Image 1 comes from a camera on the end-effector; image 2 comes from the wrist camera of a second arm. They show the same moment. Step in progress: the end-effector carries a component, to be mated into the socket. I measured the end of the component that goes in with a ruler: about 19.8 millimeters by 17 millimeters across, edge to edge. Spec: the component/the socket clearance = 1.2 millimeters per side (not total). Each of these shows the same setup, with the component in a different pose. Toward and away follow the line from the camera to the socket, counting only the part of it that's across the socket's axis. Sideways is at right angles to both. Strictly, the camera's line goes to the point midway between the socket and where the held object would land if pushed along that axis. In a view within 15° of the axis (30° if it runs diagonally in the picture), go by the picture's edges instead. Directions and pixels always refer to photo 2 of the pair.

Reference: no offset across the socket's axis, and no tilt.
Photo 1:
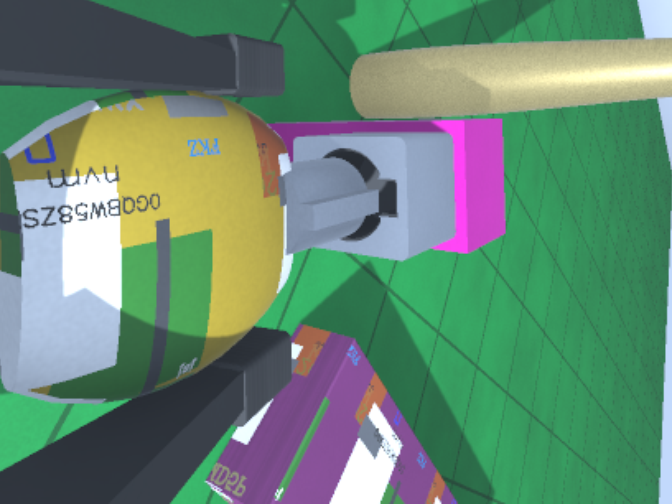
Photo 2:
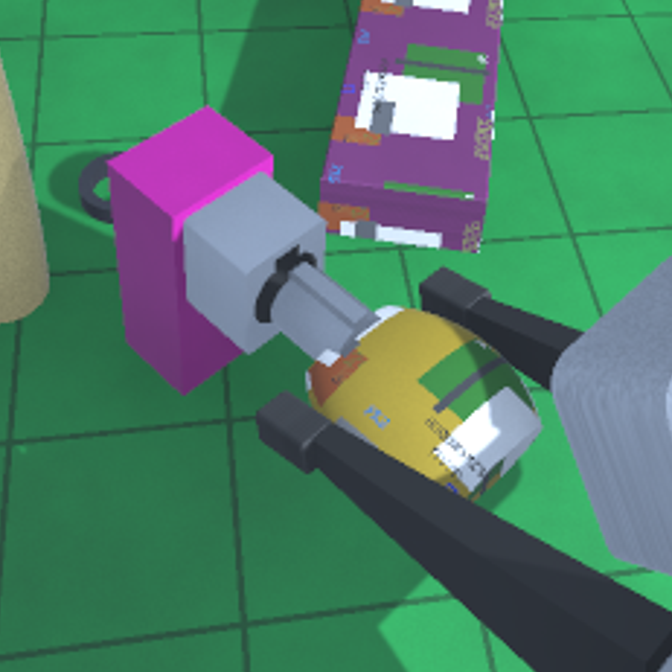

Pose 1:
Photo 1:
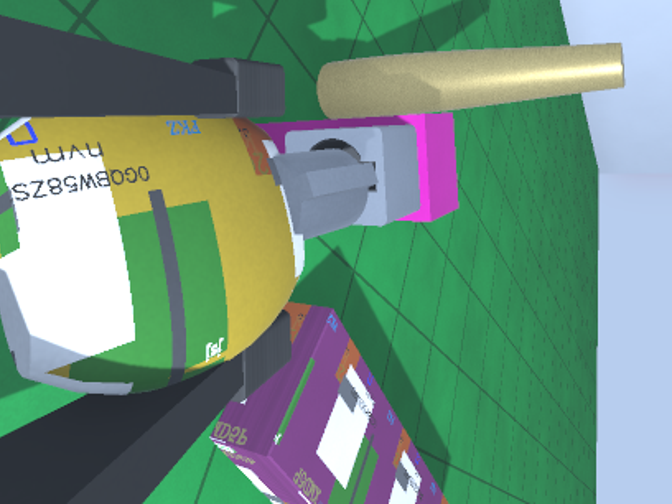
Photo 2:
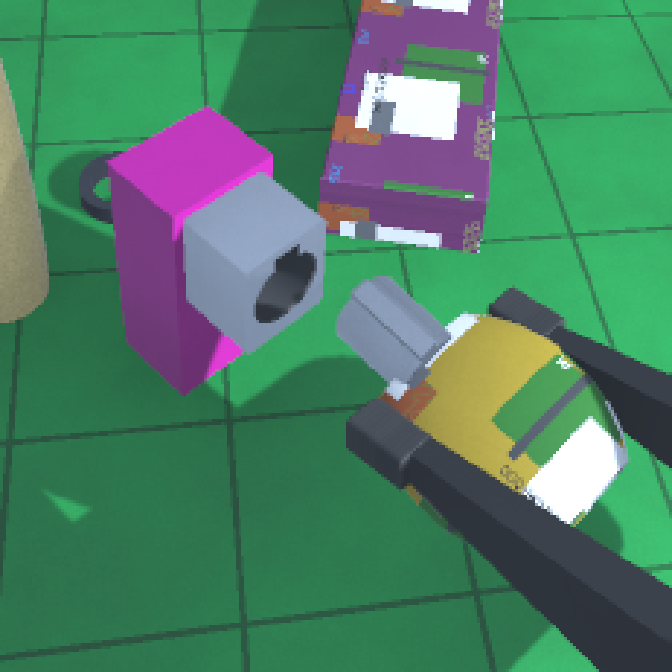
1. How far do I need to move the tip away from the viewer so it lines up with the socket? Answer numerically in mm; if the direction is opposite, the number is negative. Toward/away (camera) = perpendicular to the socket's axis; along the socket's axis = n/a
14.2
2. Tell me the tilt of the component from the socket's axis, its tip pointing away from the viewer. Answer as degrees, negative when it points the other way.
-5
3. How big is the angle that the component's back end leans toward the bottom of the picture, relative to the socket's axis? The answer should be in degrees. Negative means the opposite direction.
4
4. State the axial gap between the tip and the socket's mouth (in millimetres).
24.7 mm

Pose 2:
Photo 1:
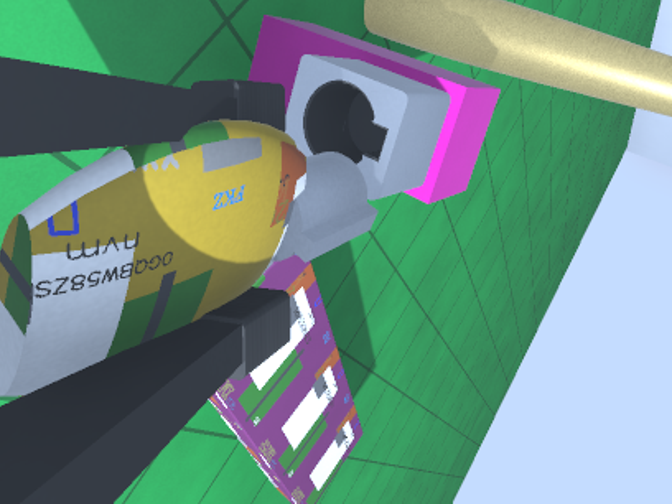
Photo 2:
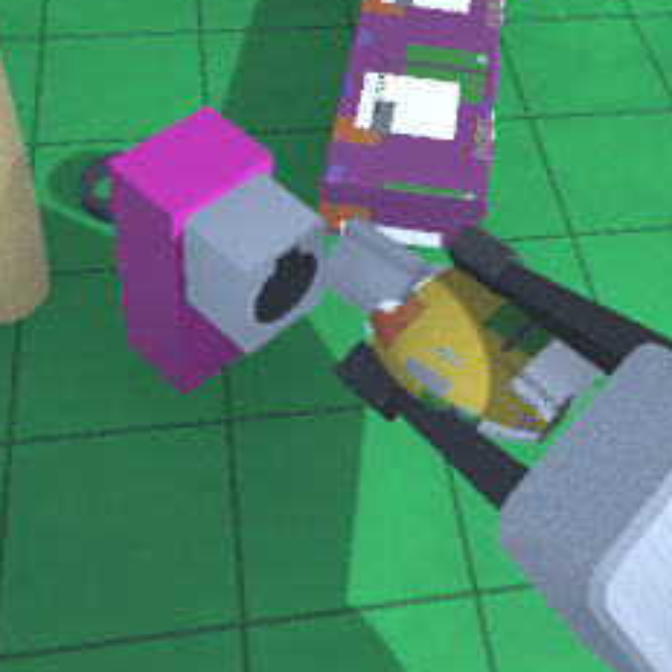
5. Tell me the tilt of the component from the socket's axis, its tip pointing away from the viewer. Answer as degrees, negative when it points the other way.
-2
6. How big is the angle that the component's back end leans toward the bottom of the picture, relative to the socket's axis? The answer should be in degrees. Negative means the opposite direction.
-4
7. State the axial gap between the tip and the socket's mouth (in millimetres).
7.1 mm

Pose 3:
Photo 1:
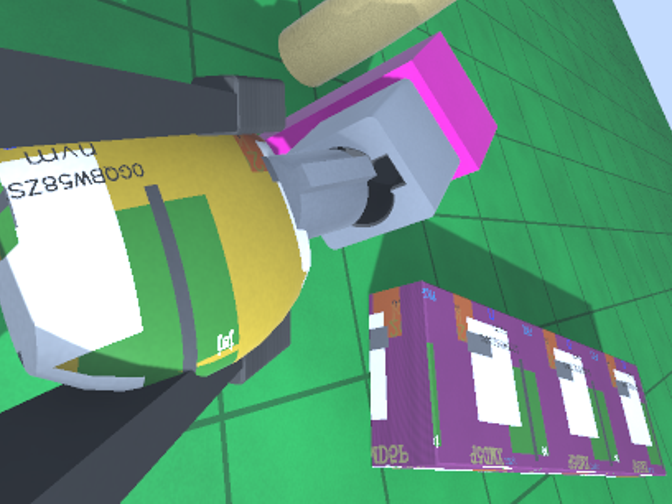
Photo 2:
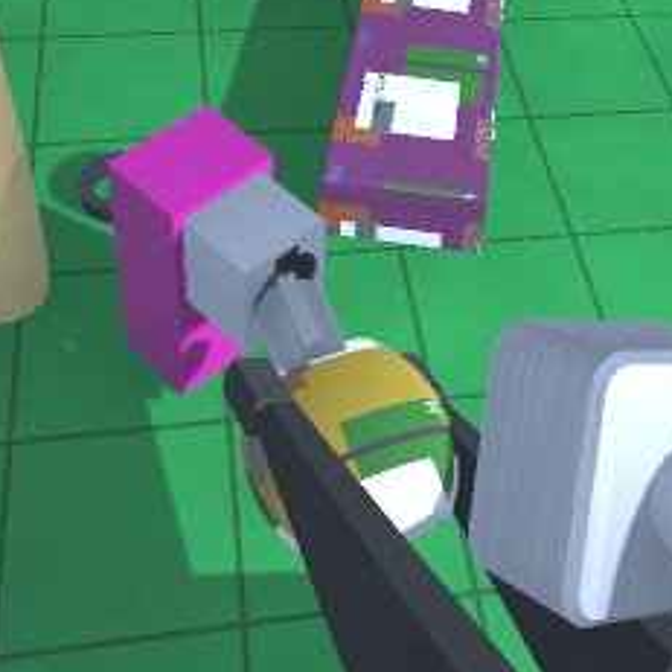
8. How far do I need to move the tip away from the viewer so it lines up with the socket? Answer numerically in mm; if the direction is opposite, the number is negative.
0.9
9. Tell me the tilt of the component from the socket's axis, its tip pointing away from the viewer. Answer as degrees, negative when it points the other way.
13
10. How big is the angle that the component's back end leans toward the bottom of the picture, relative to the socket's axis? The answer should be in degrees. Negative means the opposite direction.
21
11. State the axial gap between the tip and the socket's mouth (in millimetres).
3.6 mm

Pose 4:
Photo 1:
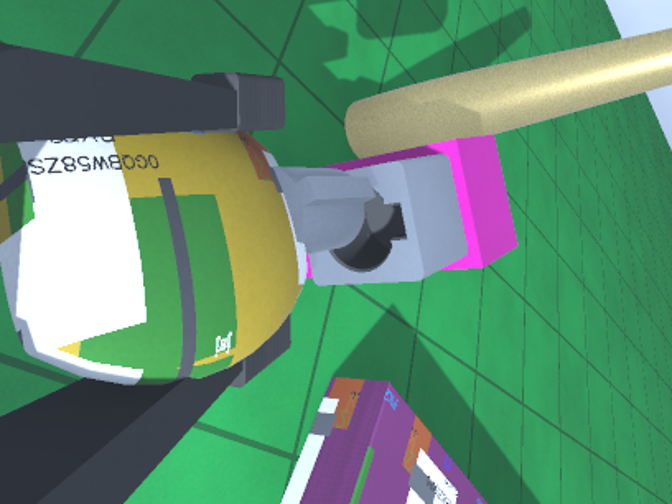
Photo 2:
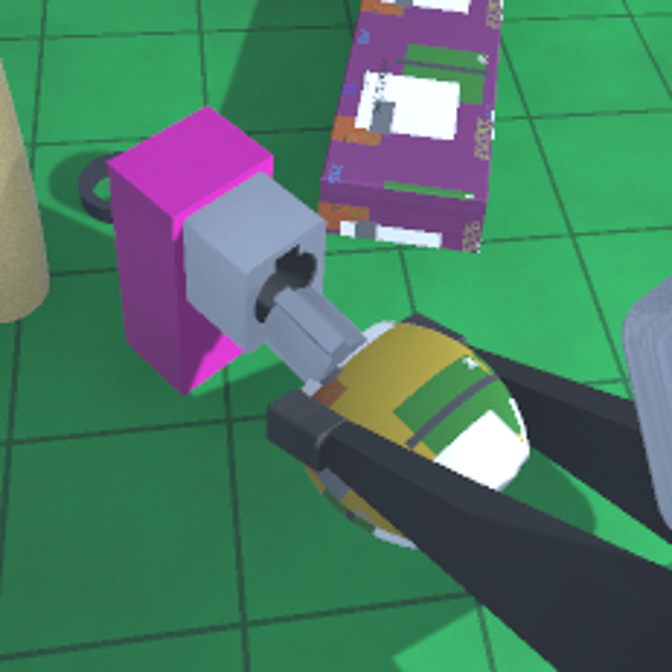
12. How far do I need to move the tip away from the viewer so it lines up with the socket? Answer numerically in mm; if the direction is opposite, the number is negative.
3.1
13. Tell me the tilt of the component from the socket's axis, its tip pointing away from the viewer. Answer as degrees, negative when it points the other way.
6
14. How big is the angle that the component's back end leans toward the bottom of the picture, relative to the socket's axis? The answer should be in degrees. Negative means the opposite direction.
3
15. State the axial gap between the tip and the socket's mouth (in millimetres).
7.3 mm
